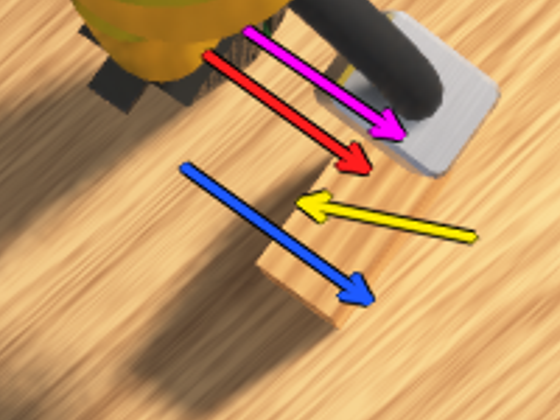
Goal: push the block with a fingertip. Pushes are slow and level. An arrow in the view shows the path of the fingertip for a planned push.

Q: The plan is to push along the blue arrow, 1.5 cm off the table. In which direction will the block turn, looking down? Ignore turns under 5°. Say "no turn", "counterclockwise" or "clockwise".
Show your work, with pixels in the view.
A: The push goes from [185, 167] to [367, 299].
In the view, it goes mostly right.
The center of mass is at [356, 219].
The push's line passes below the center of mass.
Pushing right, below the center of mass, turns it counterclockwise.
Answer: counterclockwise
